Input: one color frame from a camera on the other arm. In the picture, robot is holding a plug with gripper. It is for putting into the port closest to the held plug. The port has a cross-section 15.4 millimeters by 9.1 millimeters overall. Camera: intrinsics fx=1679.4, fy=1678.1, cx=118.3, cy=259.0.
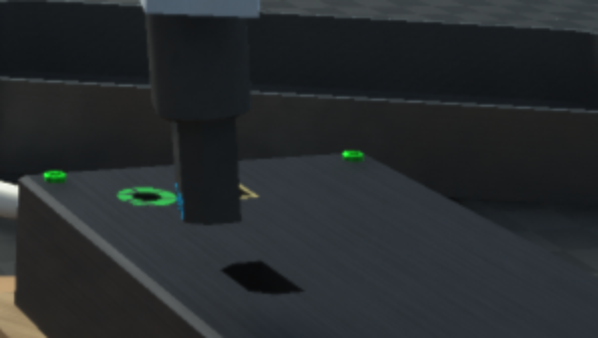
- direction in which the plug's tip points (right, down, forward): [0.08, 0.95, 0.31]
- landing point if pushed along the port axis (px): [202, 284]

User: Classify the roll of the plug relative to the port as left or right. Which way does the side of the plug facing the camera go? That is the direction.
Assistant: left

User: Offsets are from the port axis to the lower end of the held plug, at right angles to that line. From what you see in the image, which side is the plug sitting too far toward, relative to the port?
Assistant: The left

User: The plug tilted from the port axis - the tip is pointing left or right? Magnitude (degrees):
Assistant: right, 8°

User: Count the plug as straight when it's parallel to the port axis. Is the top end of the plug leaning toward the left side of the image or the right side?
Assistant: Left side

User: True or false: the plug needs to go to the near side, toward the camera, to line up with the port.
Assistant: False

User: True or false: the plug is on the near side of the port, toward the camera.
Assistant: True
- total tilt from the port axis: 8°
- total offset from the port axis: 11 mm
